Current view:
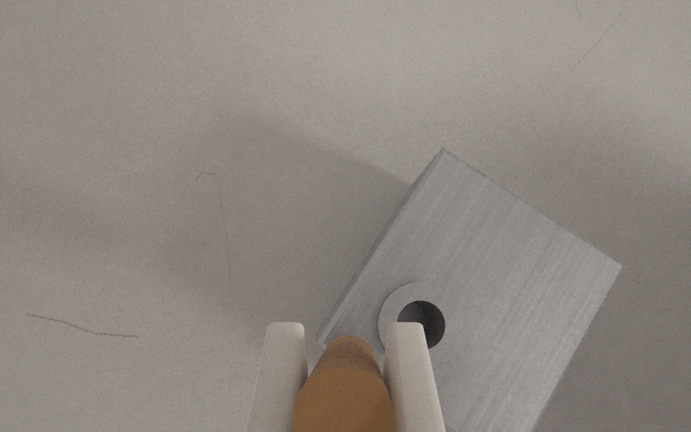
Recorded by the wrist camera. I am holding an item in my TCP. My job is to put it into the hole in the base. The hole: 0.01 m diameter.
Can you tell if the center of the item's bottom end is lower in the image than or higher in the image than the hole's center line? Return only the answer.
lower

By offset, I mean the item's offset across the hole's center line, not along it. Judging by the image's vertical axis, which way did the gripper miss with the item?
Down
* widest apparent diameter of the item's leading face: 56 px
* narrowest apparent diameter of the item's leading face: 54 px

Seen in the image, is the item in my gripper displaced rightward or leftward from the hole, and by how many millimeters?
Leftward, 15.6 mm

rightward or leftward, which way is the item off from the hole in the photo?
leftward

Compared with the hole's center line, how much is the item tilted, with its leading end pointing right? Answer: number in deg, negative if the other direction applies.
4

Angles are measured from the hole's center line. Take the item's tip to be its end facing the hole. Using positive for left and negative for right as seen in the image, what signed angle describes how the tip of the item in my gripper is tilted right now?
-4°
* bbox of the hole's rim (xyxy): [396, 300, 445, 350]
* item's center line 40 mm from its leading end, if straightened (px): (369, 402)
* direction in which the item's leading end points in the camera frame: [0.02, 0.15, 0.99]
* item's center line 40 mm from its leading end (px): (344, 403)
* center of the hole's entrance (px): (421, 325)
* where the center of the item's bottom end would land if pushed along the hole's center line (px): (345, 356)
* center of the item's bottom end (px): (348, 363)
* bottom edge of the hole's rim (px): (421, 350)
